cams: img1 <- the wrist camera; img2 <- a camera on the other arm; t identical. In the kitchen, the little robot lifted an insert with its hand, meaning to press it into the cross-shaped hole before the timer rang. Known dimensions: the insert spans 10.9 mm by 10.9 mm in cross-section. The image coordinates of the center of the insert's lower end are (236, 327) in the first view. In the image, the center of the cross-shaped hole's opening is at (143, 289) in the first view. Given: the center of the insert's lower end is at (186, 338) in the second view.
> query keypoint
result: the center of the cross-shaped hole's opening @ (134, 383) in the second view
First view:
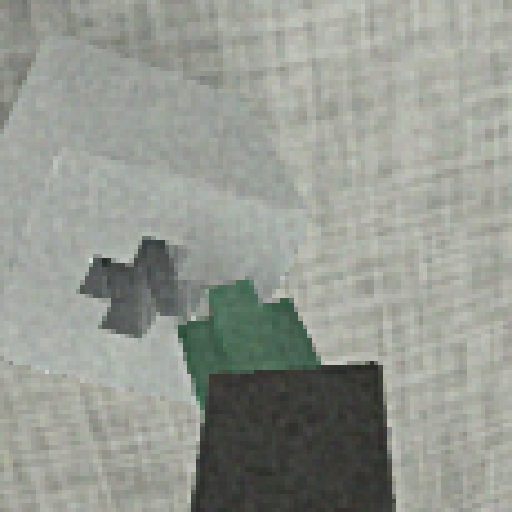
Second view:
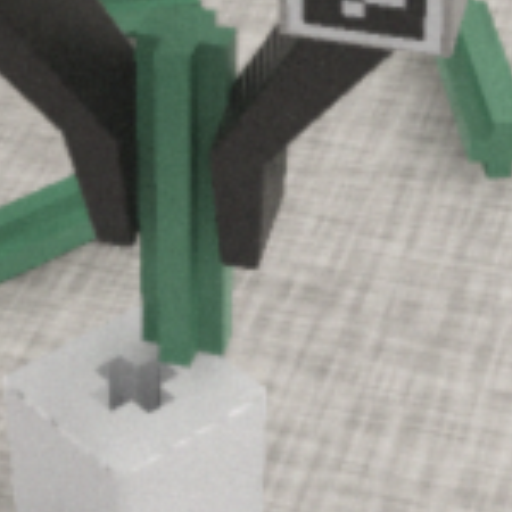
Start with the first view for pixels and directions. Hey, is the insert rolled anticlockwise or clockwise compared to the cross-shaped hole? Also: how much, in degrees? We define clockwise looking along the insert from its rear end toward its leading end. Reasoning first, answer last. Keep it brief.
Across its leading end, its midline runs from (178, 340) to (293, 313)
Matched to the cross-shaped hole, that would run from (182, 315) to (287, 338)
So it's rolled about 33° anticlockwise
Answer: 33 degrees anticlockwise
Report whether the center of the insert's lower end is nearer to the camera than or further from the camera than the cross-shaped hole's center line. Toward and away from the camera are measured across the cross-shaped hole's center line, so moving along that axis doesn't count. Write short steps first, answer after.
The first view: leading end at (236, 327), cross-shaped hole at (143, 289)
The second view: leading end at (186, 338), cross-shaped hole at (134, 383)
Let g be the gap along the axis, d the offset away from the first view's camera, and s the offset to the right in the first view
s ≈ 7.0 mm
In the first view it looks 5.5 mm out along the axis: 0.61 g + 0.79 d - 0.04 s = 5.5
In the second view it looks 5.6 mm out along the axis: 0.76 g - 0.17 d + 0.63 s = 5.6
Solving: g = 2.7 mm, d = 5.2 mm
Answer: Further
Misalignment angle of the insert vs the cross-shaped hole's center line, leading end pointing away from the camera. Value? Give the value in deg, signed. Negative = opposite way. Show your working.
If it were straight, the insert would be seen about 41° from end-on
It's seen about 41° from end-on
Its rear end leans 41 - 41 = 0°
Answer: 0
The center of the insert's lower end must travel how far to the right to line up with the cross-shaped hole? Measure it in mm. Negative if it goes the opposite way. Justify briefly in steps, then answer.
Leading end at (236, 327), cross-shaped hole at (143, 289)
Gap along the axis ≈ 2.7 mm
Pushed straight in, it lands at (229, 310)
Its miss has a component of 75.9 px to the right
Scale that way ≈ 10.78 px/mm
Offset = 75.9 / 10.78 = 7.0 mm
Answer: -7.0
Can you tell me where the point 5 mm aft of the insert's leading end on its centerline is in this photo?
(249, 361)
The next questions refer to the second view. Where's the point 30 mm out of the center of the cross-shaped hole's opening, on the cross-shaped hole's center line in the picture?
(129, 189)
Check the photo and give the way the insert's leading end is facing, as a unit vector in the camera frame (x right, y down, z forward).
[0.03, 0.75, 0.66]
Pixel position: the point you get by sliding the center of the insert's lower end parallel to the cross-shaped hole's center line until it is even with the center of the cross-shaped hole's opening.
(186, 354)
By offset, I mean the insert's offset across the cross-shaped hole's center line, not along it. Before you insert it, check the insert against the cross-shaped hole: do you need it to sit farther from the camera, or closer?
Closer
